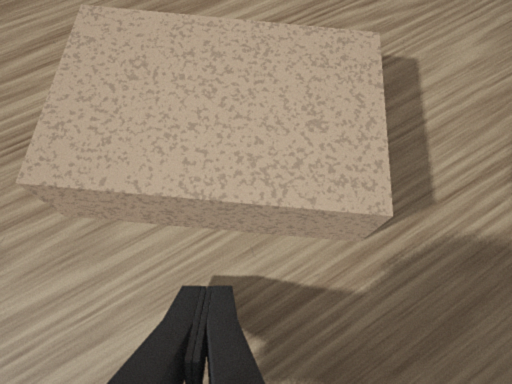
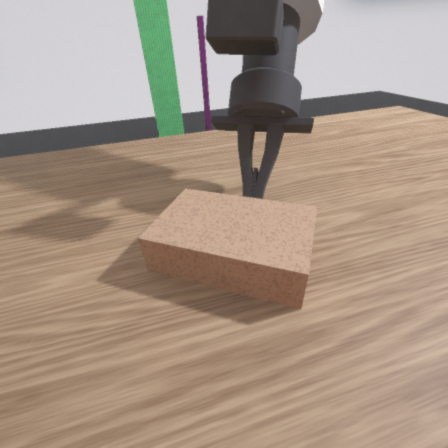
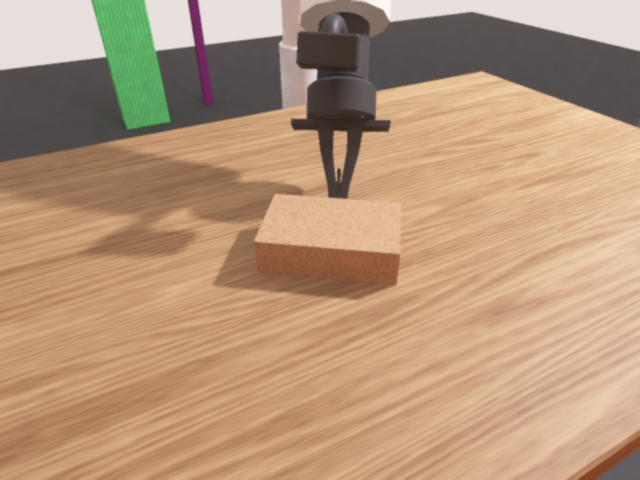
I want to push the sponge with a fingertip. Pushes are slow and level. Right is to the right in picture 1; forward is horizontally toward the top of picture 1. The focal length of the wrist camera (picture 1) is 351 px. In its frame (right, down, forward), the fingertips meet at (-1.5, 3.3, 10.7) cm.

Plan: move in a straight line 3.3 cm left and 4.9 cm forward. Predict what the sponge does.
It slides, and turns clockwise by about 25° (seen from above).

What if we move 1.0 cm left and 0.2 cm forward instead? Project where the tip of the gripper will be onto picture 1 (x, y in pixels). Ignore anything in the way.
(173, 294)

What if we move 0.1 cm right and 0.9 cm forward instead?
(212, 270)
